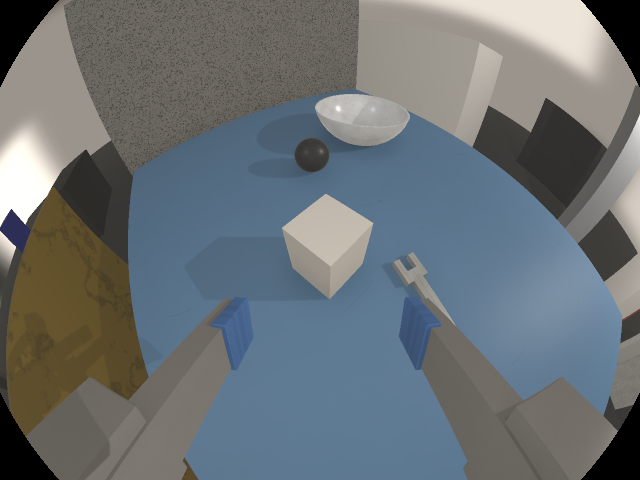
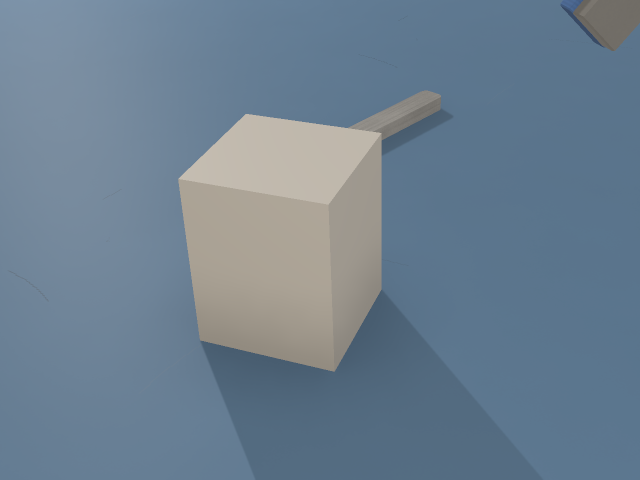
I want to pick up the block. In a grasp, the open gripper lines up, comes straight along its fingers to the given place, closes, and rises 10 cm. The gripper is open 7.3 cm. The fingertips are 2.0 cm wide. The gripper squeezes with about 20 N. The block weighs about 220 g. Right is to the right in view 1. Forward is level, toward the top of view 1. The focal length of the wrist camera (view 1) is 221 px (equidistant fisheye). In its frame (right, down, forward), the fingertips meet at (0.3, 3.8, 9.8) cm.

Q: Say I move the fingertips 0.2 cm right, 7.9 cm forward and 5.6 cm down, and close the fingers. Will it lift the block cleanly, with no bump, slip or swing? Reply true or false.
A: false

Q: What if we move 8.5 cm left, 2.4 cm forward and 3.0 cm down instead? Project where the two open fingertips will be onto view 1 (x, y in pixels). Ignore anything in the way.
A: (167, 287) and (252, 295)
